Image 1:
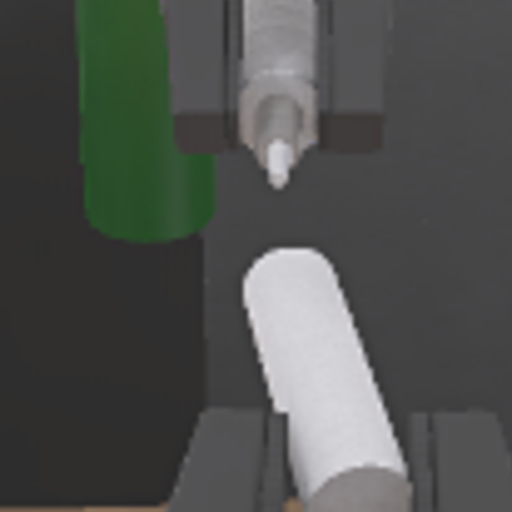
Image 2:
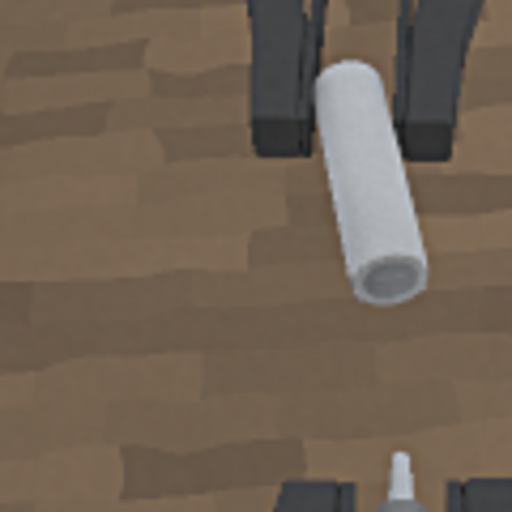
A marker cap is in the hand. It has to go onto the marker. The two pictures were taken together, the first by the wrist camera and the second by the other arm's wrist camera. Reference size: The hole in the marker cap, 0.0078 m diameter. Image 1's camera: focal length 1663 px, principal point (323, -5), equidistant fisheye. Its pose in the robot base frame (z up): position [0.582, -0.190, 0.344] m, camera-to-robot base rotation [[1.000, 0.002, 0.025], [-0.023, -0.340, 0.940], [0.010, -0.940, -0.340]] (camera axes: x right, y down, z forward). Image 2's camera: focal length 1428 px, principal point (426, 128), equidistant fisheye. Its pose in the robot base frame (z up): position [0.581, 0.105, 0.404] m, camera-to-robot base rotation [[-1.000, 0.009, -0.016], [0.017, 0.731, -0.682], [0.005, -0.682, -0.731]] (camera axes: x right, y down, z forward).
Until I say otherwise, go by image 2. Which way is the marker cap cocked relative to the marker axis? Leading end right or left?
right
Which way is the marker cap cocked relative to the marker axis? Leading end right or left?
right
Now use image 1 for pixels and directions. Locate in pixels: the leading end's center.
(289, 285)
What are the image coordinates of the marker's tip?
(278, 180)
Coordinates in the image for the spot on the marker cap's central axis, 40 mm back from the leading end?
(358, 500)
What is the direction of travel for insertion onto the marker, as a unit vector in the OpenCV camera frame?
[-0.02, -0.38, 0.92]
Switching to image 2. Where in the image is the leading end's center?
(390, 280)
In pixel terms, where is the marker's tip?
(400, 457)
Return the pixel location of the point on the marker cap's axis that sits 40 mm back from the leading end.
(348, 93)
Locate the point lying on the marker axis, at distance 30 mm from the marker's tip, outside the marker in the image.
(399, 277)
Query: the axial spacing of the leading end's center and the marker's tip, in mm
28.5 mm
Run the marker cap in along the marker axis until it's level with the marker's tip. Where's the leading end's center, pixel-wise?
(390, 452)
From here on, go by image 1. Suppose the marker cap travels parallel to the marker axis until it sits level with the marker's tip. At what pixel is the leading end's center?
(288, 172)
